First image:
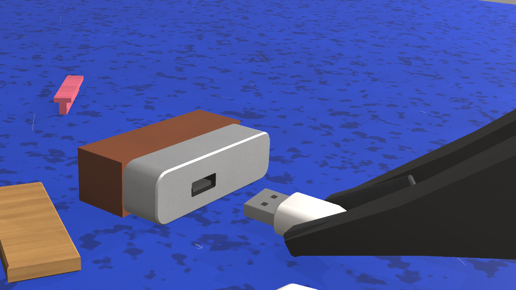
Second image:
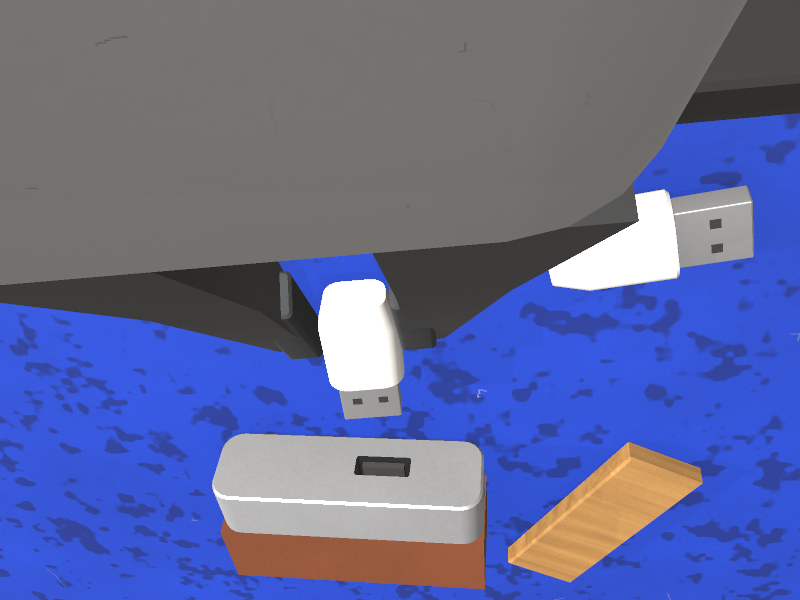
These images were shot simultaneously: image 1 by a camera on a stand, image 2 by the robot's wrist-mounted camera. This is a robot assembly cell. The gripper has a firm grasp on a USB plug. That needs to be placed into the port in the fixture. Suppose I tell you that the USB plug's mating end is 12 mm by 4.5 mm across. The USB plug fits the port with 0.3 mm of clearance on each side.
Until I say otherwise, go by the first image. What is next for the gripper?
Turn the USB plug 7.8° clockwise, as seen from its rear end. Then push it straight in.
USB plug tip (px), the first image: (254, 201)
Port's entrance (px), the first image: (203, 184)
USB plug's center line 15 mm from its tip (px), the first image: (294, 215)
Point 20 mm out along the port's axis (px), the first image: (252, 201)
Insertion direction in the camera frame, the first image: [-0.81, -0.23, 0.53]
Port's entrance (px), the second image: (382, 466)
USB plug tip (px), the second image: (373, 409)
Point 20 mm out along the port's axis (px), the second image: (373, 411)
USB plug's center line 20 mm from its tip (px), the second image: (362, 344)
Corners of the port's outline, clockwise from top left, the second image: (356, 455), (411, 457), (409, 477), (353, 474)
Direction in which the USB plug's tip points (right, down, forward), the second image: [0.09, 0.73, 0.68]
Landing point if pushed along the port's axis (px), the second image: (383, 467)
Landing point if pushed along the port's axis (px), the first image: (203, 184)
